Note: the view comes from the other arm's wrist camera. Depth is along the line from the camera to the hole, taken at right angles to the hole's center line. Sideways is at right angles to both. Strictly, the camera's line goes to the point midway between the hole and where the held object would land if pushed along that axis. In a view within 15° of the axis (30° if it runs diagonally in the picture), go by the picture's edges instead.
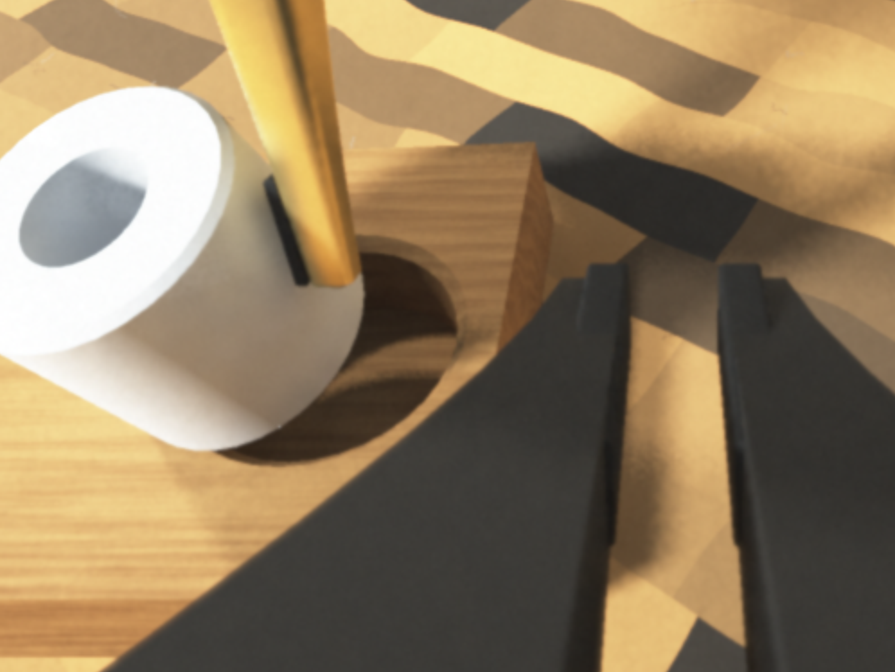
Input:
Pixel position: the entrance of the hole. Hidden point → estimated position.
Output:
(321,340)
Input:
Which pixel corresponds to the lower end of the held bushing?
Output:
(243,327)
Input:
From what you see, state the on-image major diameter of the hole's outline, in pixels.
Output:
282 px
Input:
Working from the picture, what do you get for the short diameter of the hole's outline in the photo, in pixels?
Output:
191 px
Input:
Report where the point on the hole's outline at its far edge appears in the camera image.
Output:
(273,264)
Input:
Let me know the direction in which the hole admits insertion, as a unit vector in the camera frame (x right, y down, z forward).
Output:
[0.08, 0.63, 0.77]
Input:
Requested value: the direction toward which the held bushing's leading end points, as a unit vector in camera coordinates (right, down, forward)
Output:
[0.23, 0.46, 0.86]
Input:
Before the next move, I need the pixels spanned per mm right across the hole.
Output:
6.9
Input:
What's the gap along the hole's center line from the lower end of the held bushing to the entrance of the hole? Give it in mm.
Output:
4.8 mm
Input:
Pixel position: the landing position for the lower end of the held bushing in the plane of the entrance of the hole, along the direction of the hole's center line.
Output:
(257,347)
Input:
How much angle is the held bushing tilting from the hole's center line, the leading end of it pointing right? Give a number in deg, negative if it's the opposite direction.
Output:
14
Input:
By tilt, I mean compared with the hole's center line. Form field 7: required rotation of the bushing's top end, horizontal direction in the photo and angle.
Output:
Right, 14°
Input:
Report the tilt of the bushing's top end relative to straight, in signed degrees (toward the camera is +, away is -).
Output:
+4°
